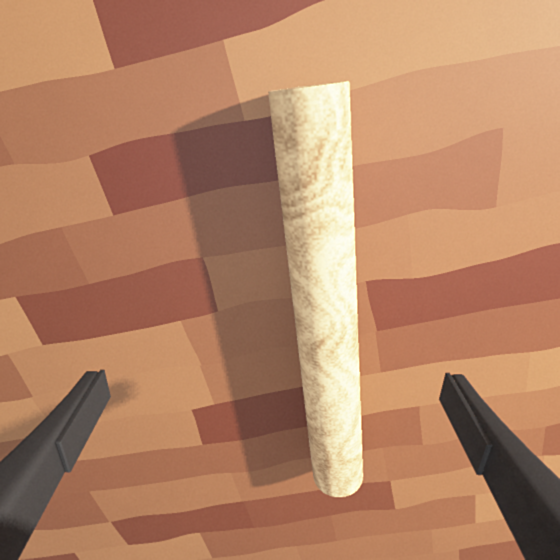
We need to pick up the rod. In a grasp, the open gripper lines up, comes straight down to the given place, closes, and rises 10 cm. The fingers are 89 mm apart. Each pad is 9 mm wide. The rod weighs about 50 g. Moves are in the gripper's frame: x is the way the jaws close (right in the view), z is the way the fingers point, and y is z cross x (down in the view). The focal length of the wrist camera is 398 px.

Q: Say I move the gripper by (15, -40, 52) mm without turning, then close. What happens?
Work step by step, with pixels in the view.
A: Open fingertips: (191, 187) and (452, 190)
Their height above the table: 12 mm
Way in: clear.
The fingers overlap it by 13 mm from their tips.
Width at the pads: 25 mm
Once gripped, the pads press on it about 5° from head-on.
Weight: about 50 g
Center of mass: (326, 327), 56 mm horizontally from the middle of where it's gripped
The pads can hold that.
Answer: It's held firmly, and lifts cleanly.
